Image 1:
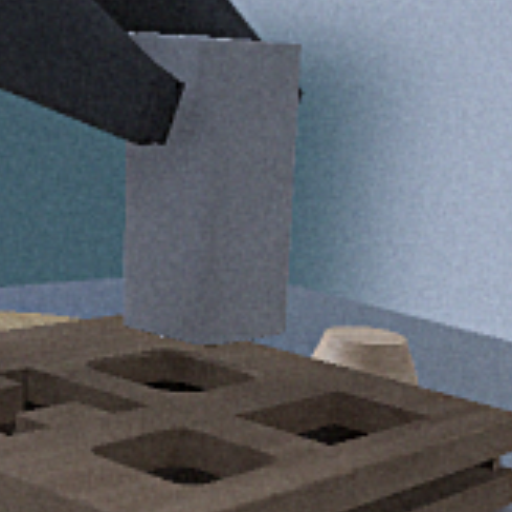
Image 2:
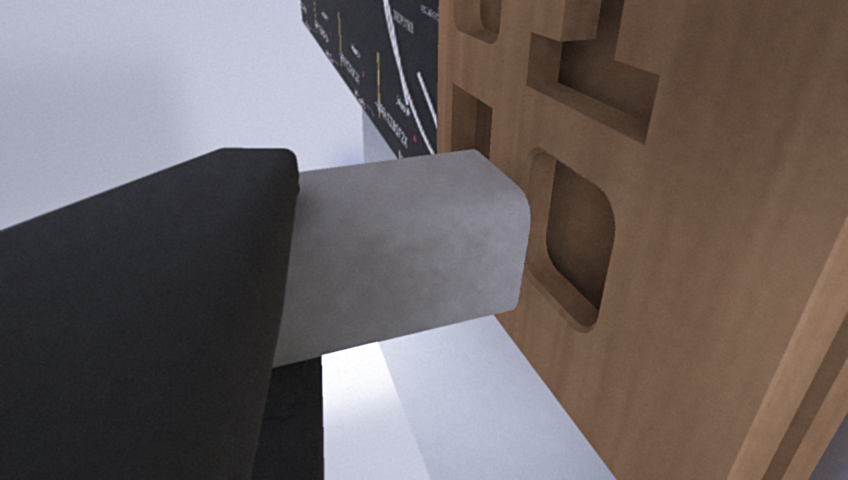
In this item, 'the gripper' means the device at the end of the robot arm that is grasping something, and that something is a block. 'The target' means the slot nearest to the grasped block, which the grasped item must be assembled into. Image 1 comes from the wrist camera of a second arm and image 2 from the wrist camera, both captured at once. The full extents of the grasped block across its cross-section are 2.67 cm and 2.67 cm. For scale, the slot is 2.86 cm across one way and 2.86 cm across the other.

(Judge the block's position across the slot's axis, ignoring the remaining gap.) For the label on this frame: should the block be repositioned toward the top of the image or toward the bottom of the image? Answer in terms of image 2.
Bottom

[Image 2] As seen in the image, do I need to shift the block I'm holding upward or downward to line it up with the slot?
downward

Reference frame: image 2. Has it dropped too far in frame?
No

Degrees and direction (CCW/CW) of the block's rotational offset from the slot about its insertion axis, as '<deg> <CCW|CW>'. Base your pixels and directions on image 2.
2.3 CW

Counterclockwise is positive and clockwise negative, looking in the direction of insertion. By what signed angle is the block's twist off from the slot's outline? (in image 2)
-2.3°

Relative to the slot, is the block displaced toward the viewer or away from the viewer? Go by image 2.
Away from the viewer

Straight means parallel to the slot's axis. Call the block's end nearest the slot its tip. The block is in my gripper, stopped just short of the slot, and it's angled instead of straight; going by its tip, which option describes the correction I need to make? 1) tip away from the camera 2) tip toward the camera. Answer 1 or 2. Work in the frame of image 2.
2

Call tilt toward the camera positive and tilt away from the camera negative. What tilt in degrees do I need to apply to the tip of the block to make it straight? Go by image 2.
+1.7°

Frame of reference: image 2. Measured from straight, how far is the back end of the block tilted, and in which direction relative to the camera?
1.7°, toward the camera
